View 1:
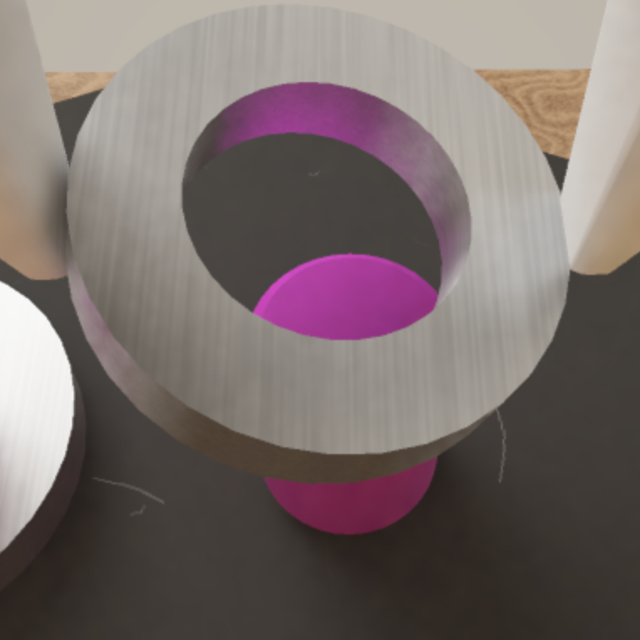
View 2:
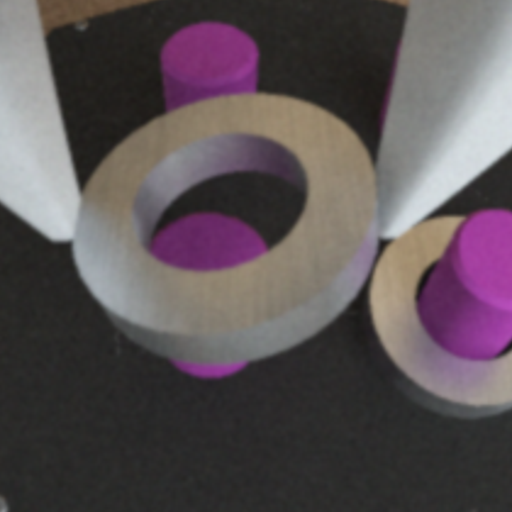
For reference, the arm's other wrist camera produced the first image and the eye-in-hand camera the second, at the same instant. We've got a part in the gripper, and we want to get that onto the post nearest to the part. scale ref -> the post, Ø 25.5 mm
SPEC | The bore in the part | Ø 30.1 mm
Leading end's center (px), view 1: x=310, y=247
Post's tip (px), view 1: x=352, y=336
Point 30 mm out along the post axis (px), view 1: x=358, y=182
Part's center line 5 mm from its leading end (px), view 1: x=320, y=225
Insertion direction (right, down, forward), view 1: [-0.01, 0.60, 0.80]
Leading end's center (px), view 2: x=231, y=232
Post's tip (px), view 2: x=206, y=261
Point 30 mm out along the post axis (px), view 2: x=201, y=165
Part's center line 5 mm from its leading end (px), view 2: x=224, y=214
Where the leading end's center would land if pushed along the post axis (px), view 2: x=230, y=273
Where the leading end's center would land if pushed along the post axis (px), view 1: x=312, y=315
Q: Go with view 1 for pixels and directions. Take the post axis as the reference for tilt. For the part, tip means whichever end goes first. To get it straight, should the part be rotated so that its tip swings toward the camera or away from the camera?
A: Toward the camera
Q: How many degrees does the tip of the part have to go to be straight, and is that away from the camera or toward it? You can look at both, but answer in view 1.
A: 6°, toward the camera
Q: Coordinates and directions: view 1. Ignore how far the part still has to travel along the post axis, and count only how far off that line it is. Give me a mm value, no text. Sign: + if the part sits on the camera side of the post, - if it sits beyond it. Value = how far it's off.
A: -2.8
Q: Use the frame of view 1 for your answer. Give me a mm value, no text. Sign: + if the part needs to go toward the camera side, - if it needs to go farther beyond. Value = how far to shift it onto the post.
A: 2.8
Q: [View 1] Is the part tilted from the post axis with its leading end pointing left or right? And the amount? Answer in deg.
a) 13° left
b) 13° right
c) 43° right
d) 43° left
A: a
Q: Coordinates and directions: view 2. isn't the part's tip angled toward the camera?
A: yes
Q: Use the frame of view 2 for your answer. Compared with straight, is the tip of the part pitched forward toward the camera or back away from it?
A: The tip is pitched forward toward the camera.
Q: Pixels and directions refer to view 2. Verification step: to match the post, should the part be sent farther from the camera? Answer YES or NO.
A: YES
